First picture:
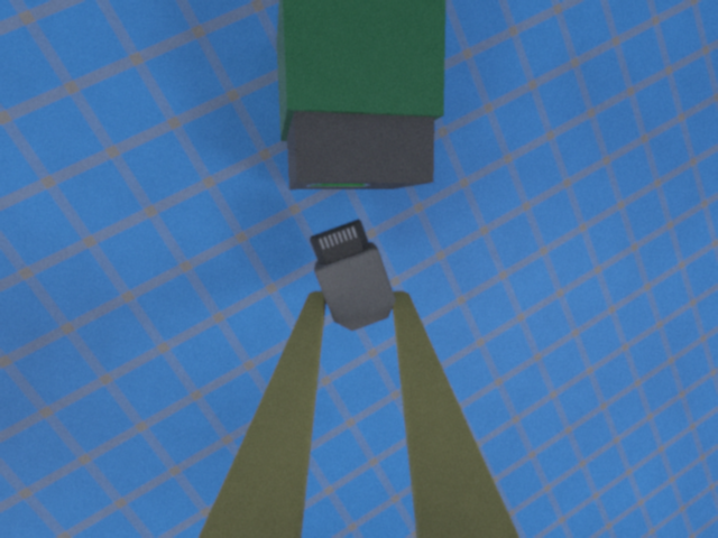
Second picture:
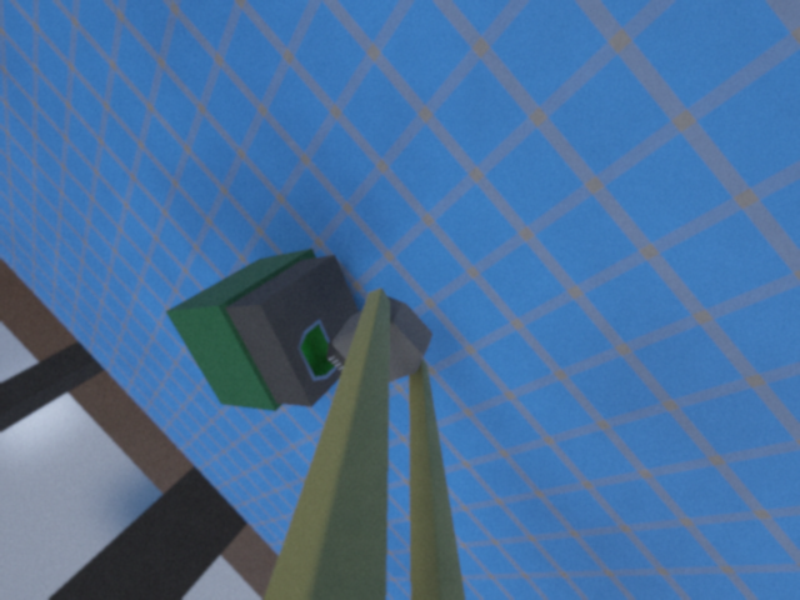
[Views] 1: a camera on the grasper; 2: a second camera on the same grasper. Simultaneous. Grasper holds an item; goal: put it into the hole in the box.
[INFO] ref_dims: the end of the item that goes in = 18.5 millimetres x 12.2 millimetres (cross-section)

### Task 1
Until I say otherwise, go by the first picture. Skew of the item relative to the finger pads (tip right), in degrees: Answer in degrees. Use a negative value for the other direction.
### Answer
-19
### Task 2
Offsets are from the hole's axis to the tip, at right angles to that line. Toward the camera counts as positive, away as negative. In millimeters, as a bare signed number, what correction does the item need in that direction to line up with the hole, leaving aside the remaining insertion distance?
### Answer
-1.2
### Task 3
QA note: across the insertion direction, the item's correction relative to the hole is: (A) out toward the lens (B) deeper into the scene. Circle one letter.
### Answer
B
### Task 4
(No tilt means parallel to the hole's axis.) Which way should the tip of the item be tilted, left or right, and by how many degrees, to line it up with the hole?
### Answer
Right, 19 degrees
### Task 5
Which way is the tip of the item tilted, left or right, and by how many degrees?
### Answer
Left, 19 degrees
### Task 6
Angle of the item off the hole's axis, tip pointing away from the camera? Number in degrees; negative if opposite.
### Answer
-5
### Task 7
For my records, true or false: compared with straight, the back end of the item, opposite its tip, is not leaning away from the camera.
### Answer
False
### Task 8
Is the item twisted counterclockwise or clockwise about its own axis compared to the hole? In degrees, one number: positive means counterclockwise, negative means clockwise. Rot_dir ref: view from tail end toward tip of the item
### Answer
9
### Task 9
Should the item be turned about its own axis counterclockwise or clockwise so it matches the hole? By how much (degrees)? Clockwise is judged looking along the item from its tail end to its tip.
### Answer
9° clockwise
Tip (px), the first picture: x=335, y=229
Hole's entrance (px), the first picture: x=339, y=185
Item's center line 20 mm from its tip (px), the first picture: x=354, y=283
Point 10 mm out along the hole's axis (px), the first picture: x=339, y=215
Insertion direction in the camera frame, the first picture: [-0.01, -0.99, -0.15]
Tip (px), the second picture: x=347, y=359
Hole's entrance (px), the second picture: x=318, y=353
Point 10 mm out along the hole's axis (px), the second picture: x=337, y=353
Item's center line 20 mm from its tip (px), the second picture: x=383, y=342
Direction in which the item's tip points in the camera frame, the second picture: [-0.66, 0.36, 0.65]
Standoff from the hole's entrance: 14.7 mm
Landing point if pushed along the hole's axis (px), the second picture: x=318, y=358
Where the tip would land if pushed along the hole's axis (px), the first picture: x=334, y=184
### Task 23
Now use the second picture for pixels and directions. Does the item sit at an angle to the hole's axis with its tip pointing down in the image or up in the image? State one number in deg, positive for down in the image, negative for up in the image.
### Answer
16
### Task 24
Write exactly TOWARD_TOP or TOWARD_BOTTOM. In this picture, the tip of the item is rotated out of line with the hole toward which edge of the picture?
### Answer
TOWARD_BOTTOM
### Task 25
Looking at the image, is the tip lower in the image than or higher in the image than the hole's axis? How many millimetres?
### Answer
2.1 mm lower
